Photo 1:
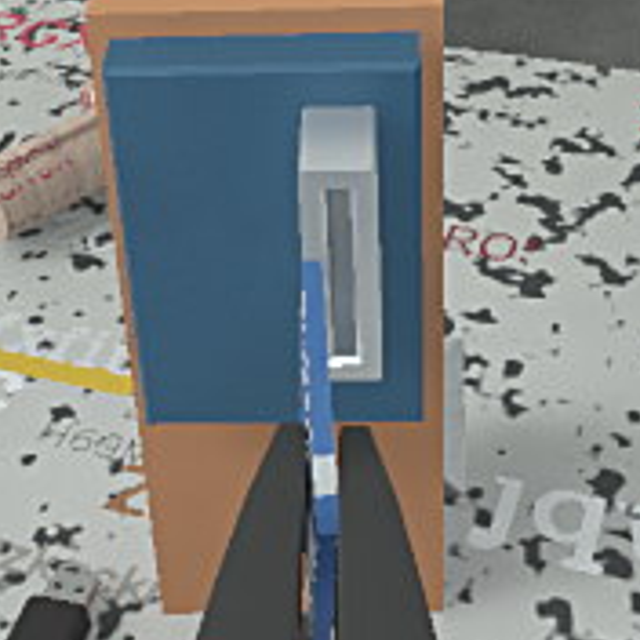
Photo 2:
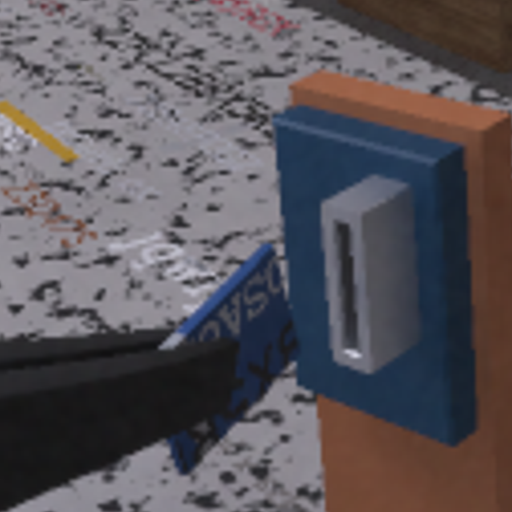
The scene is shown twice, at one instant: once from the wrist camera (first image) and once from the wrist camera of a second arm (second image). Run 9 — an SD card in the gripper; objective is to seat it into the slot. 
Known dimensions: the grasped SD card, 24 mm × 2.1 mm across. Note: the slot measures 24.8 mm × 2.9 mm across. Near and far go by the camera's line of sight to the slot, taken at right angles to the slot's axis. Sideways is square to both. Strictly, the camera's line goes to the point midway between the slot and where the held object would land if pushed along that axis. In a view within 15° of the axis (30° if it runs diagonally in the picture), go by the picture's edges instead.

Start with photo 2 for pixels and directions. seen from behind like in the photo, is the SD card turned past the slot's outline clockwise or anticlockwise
clockwise
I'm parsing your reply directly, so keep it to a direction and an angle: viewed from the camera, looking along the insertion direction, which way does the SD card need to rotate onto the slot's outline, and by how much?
counterclockwise 4°
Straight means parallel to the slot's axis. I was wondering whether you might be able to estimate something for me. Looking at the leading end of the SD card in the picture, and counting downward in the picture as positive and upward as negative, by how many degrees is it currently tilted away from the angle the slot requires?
-13°
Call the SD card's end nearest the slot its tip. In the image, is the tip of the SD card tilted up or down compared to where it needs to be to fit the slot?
up
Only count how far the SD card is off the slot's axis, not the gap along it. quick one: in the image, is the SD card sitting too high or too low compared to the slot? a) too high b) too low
a
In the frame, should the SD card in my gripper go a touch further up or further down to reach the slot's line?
down
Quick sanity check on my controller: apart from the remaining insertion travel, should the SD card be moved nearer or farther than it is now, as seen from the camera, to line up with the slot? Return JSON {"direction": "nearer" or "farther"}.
{"direction": "nearer"}
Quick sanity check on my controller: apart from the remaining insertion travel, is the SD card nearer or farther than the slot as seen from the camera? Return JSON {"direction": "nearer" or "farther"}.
{"direction": "farther"}
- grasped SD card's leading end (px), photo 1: (309, 328)
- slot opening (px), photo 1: (341, 279)
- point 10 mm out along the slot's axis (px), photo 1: (340, 334)
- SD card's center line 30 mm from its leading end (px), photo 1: (323, 579)
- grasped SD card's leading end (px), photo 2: (283, 298)
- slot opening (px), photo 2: (346, 289)
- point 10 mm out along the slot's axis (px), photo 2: (307, 312)
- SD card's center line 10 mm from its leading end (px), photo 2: (248, 335)
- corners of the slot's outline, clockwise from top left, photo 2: (335, 222), (347, 226), (357, 354), (345, 350)
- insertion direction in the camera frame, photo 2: [0.68, -0.34, 0.66]
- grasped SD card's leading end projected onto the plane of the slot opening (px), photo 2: (330, 270)
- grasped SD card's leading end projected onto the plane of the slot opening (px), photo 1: (312, 261)
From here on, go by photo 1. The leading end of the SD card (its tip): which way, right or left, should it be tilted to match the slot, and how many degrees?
Right, 4°
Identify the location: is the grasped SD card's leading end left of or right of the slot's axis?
left
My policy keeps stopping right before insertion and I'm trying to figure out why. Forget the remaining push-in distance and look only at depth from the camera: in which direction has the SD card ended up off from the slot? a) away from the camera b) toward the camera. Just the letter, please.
b
